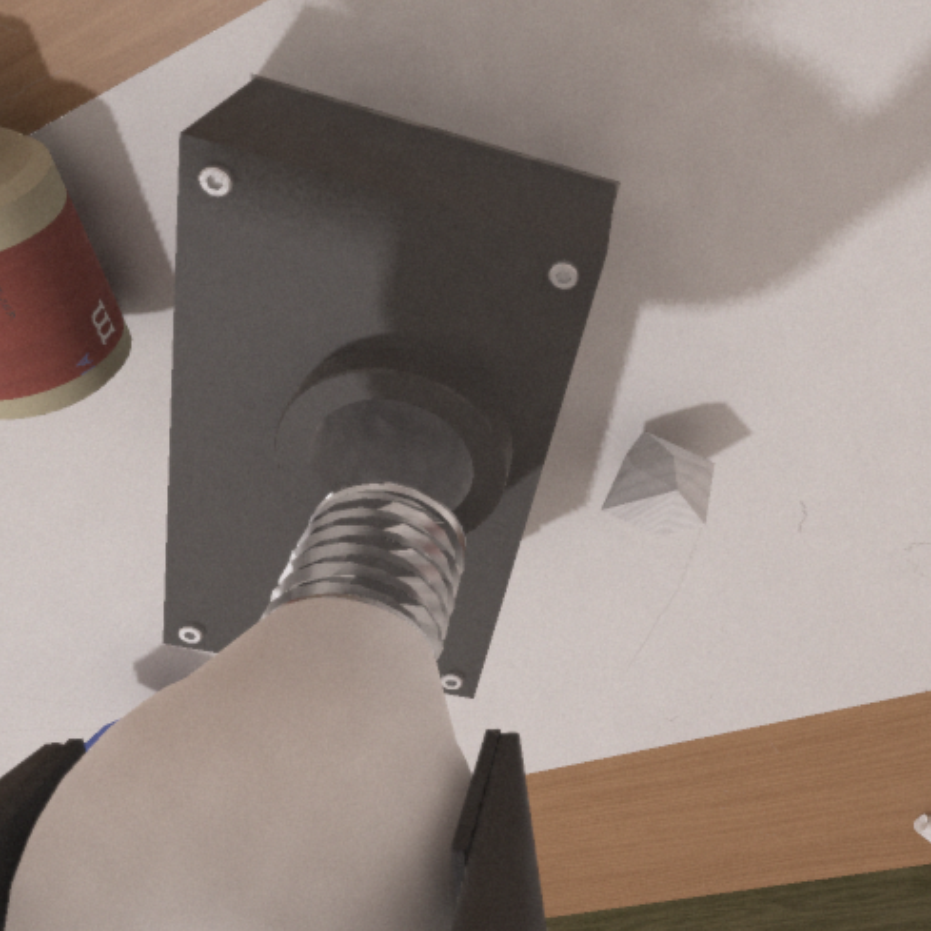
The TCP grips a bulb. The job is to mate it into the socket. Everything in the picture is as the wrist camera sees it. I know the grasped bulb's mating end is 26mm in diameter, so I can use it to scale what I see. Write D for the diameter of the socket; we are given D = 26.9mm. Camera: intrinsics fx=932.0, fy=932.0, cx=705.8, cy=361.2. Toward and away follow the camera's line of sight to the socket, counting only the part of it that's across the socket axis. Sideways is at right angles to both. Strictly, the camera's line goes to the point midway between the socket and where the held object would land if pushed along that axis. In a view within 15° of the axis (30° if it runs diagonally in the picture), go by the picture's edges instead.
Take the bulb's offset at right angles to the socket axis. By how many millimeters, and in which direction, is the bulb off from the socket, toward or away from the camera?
7.9 mm away from the camera
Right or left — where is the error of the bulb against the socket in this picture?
Right
